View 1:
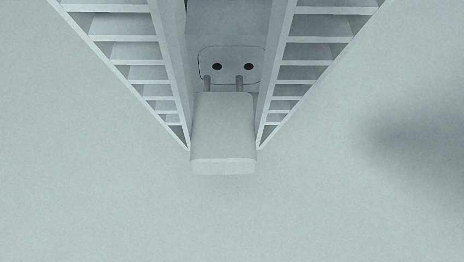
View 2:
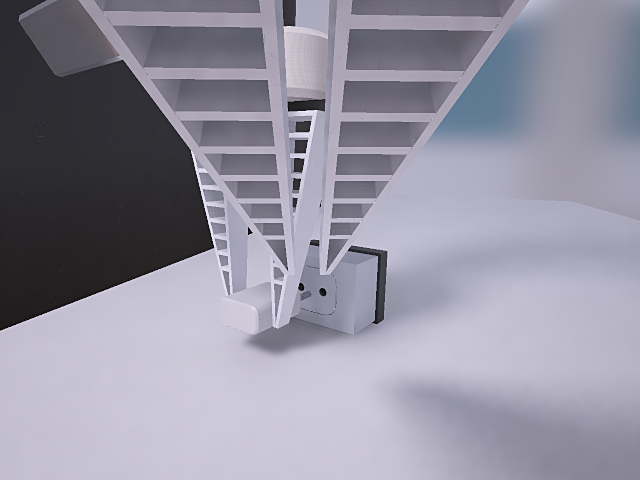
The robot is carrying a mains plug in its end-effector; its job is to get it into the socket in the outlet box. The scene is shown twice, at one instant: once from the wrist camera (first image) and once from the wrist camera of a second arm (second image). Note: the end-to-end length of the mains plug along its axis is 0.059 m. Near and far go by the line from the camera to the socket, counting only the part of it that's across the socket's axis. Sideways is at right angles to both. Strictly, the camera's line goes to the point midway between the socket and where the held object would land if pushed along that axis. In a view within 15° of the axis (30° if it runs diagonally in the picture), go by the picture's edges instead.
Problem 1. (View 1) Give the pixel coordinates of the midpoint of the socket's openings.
(232, 66)

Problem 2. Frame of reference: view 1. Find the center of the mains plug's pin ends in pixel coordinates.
(223, 76)

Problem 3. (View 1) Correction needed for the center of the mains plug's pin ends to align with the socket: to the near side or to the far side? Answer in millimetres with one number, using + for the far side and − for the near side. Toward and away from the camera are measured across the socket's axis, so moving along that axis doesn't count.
-0.2

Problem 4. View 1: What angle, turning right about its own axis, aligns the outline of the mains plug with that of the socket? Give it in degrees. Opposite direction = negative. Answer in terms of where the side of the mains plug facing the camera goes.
0

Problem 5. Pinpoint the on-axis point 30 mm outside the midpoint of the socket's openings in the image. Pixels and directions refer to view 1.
(234, 107)

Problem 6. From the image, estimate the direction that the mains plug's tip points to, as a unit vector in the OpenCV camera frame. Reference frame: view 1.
[-0.02, -0.86, 0.51]

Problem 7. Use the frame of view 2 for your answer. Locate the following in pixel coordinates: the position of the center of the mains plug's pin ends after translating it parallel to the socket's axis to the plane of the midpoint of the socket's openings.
(304, 288)

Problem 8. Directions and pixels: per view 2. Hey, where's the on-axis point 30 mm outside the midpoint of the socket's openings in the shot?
(284, 301)

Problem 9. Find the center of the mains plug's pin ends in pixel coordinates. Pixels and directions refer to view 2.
(298, 291)

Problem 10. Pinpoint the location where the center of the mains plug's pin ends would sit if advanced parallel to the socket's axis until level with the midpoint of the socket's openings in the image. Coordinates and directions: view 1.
(223, 67)

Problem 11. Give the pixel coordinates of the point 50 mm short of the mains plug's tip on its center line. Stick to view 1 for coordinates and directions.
(223, 152)

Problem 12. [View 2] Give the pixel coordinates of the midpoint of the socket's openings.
(311, 289)

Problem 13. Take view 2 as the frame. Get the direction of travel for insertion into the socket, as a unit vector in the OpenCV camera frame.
[0.56, -0.16, 0.81]
